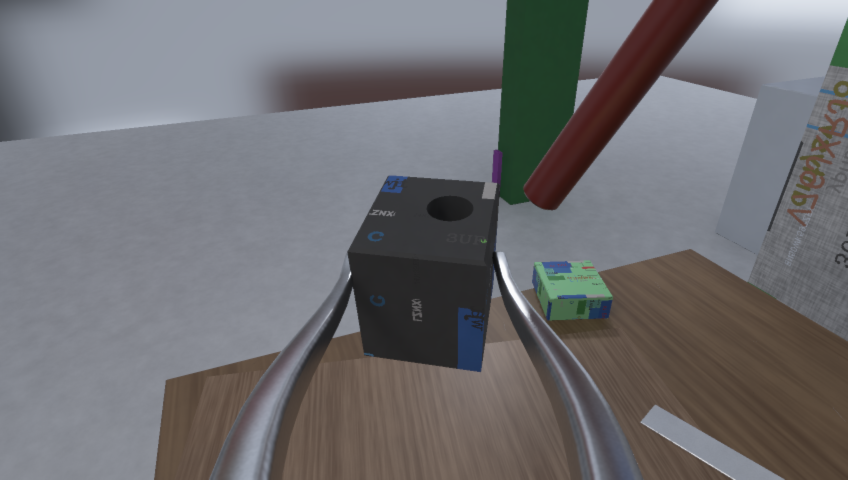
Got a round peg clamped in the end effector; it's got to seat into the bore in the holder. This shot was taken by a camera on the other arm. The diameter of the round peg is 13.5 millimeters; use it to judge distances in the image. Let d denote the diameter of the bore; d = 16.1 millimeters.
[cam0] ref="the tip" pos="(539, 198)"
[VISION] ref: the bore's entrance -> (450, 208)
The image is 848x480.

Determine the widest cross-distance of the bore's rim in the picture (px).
47
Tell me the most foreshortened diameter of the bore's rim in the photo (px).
25
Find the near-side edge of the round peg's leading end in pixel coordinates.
(540, 208)
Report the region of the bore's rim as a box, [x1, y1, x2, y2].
[426, 195, 473, 221]
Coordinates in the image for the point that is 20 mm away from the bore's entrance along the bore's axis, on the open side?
(449, 155)
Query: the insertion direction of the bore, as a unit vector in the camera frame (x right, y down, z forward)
[0.04, 0.80, 0.60]
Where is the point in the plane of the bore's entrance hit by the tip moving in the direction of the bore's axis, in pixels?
(538, 205)
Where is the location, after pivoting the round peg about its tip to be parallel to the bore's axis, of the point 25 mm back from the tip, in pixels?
(548, 129)
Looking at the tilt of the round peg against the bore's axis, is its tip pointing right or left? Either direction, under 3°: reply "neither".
Left
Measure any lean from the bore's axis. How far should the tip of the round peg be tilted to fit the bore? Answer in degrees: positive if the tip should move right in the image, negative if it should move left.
+25.7°
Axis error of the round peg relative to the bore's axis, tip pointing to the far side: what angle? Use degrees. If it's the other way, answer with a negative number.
1.3
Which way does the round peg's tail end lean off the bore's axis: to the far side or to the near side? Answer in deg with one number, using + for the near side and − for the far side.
1.3
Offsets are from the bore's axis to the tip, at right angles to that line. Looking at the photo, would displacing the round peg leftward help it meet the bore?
Yes
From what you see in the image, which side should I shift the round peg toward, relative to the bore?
The left
